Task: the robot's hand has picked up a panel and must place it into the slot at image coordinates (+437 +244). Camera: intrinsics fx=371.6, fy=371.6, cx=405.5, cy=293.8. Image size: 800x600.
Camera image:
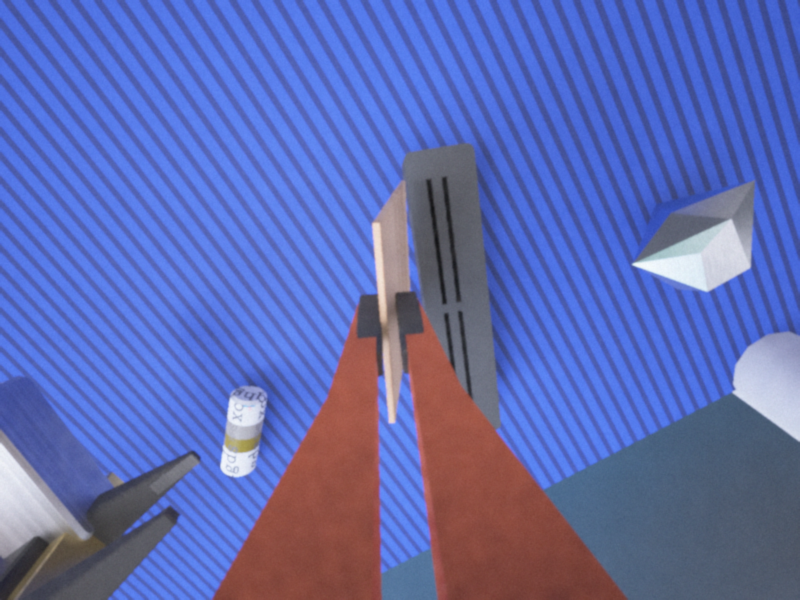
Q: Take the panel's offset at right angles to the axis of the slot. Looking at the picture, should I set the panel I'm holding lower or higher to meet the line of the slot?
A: higher
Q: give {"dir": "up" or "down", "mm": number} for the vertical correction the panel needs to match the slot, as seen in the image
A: {"dir": "up", "mm": 0.9}
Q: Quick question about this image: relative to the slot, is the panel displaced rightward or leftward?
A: It's displaced leftward.
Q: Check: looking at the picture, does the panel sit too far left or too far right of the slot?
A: Too far left
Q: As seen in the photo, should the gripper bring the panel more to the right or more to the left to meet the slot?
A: It should bring it more to the right.
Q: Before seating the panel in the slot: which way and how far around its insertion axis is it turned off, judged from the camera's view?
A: clockwise 6°
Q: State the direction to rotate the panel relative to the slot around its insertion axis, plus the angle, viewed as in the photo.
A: counterclockwise, 6°
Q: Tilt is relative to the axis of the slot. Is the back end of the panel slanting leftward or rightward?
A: It slants leftward.
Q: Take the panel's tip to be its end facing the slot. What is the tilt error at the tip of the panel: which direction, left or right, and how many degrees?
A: Right, 7°
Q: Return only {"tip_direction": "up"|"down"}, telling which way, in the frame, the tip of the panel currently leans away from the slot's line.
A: {"tip_direction": "up"}
